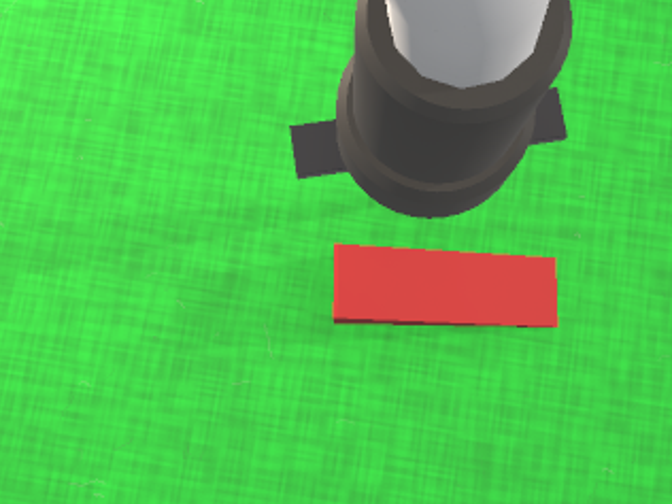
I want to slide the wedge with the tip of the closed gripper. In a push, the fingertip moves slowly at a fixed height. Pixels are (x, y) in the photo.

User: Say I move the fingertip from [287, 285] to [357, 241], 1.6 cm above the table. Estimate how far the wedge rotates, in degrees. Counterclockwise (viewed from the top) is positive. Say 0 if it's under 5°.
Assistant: -16
